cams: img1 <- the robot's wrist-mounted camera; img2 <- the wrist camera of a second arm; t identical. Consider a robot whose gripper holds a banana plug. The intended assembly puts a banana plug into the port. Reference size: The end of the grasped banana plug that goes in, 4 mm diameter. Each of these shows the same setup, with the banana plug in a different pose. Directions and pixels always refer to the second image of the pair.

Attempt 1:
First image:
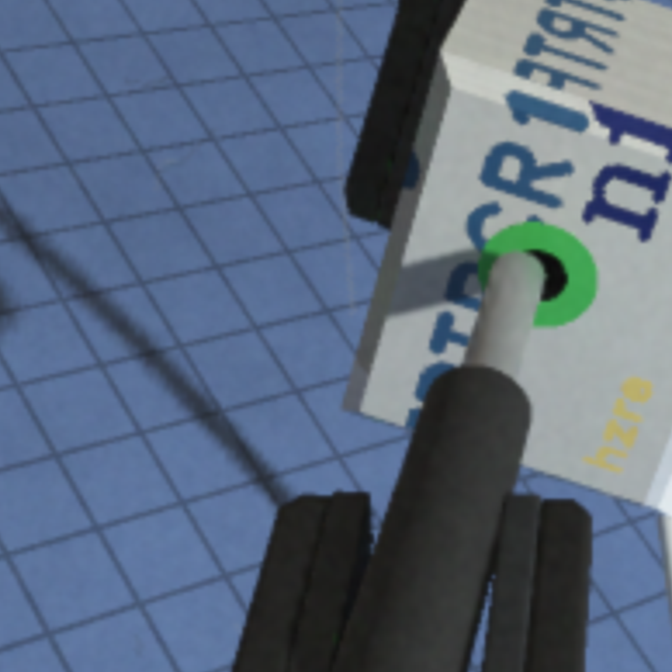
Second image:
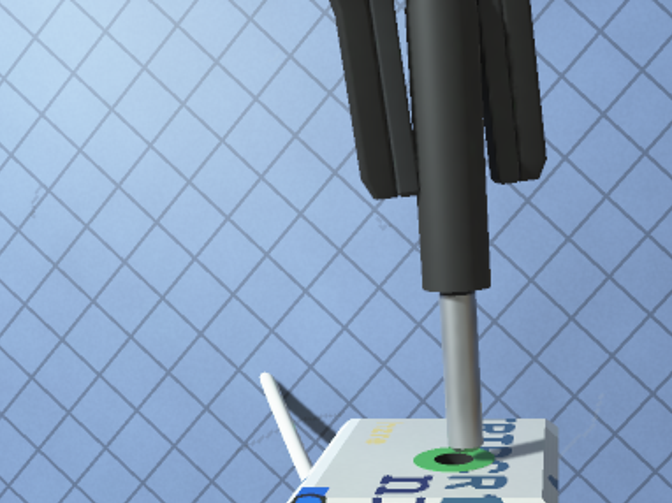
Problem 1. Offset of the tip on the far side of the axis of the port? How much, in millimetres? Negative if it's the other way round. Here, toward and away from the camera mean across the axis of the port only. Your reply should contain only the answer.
-1
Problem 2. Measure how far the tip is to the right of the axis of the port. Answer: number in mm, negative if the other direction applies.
1
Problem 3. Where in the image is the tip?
[466, 449]

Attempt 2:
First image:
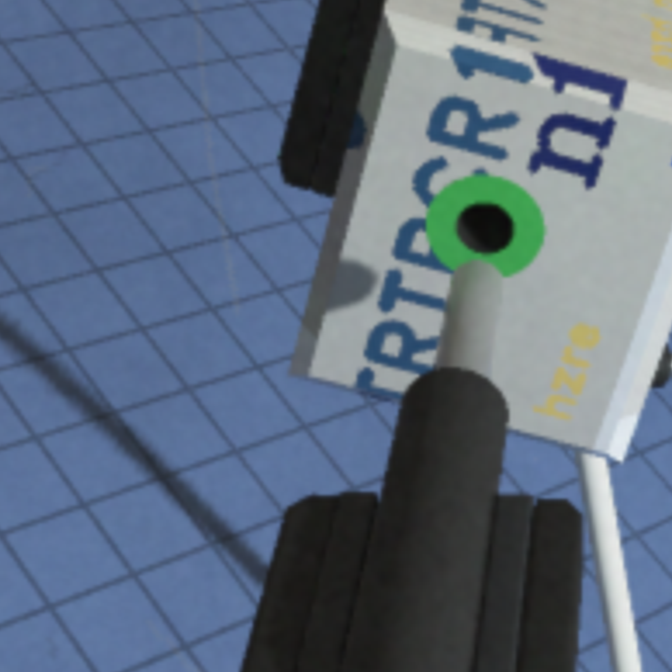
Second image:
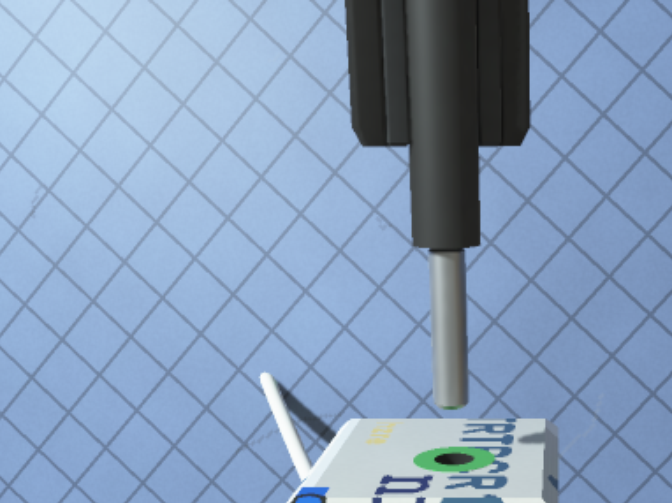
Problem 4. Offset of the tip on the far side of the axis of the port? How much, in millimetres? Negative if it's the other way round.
1
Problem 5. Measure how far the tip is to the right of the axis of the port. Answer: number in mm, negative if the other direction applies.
0
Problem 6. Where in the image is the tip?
[451, 406]

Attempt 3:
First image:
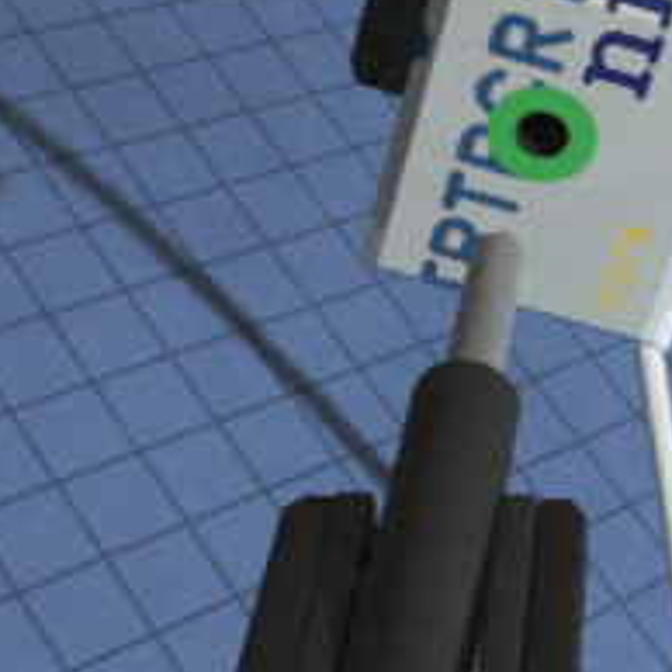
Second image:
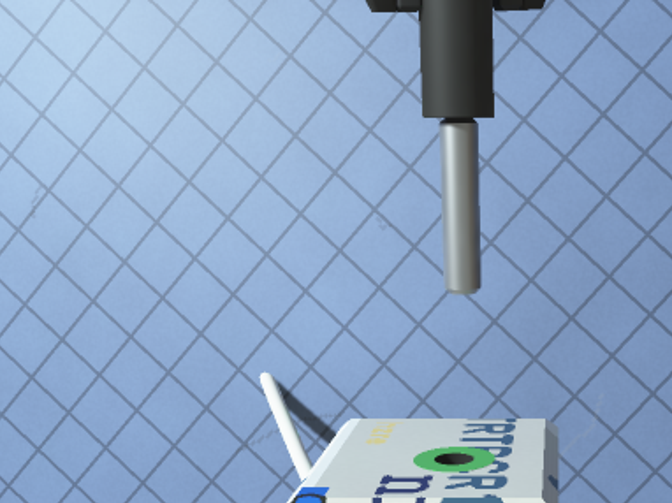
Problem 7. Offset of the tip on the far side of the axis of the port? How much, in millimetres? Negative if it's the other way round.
-1
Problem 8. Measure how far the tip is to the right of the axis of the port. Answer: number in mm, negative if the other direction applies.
1
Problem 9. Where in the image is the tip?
[462, 292]

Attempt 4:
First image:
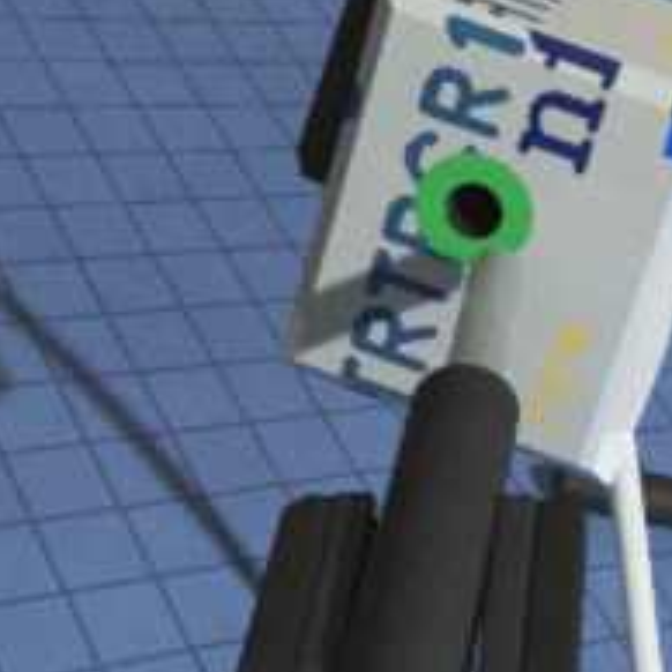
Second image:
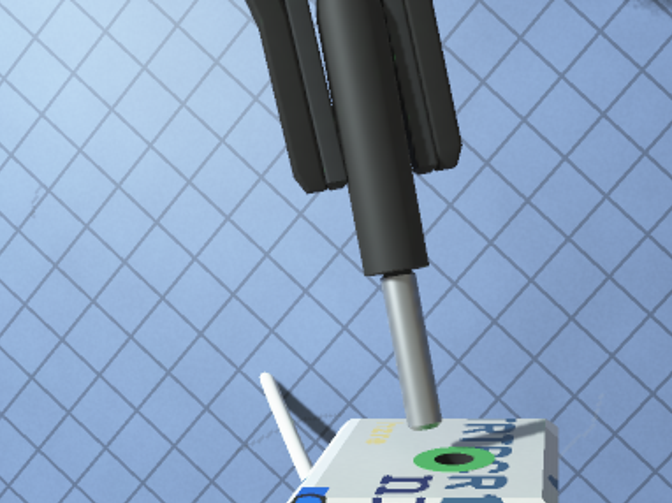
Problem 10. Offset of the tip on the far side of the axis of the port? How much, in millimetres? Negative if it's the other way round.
3
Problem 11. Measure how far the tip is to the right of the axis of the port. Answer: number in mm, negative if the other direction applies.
-3
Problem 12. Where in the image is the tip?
[426, 428]

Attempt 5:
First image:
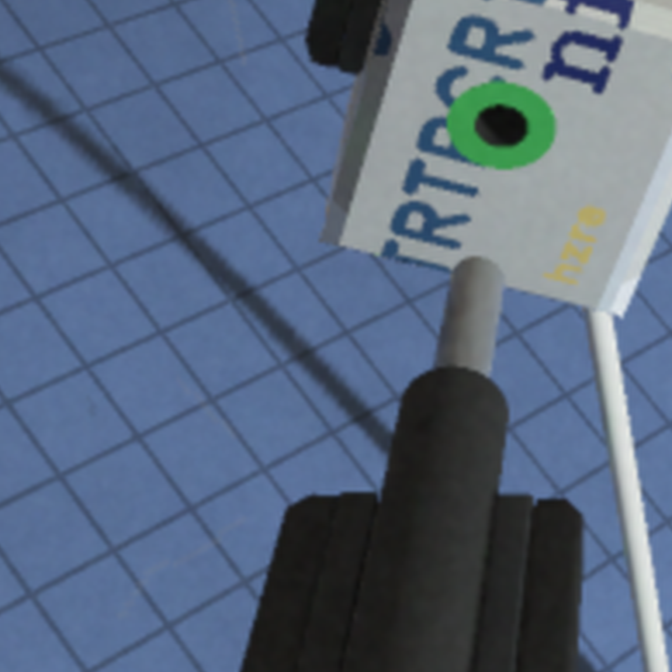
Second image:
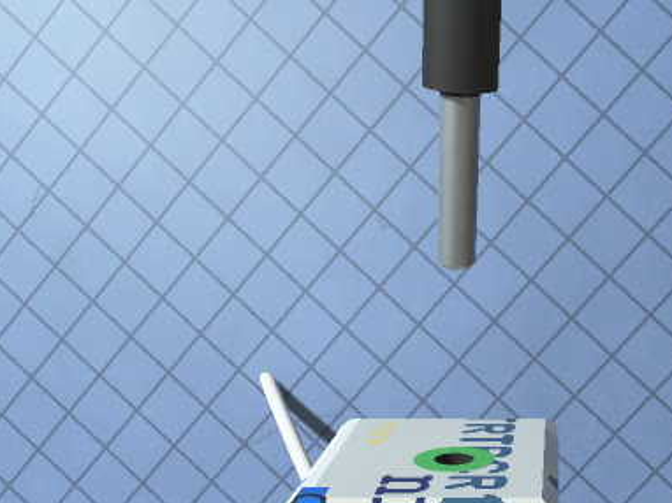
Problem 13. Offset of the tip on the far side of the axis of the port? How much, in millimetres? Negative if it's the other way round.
-3
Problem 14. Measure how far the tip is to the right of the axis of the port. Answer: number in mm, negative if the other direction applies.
1
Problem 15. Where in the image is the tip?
[456, 266]

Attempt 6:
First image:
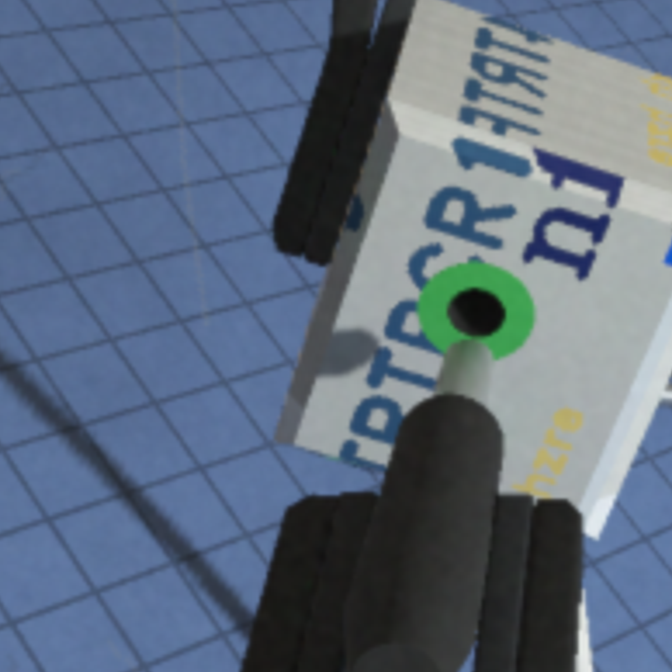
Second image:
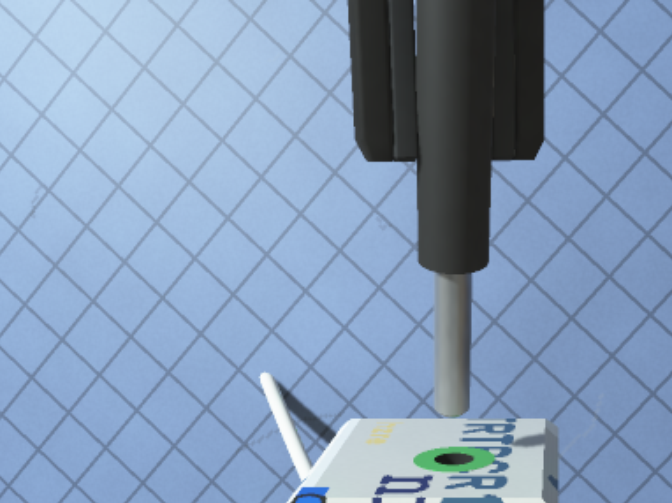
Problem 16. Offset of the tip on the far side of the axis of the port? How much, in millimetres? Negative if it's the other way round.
1
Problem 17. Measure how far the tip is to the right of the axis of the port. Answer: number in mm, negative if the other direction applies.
0
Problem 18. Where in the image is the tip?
[451, 411]
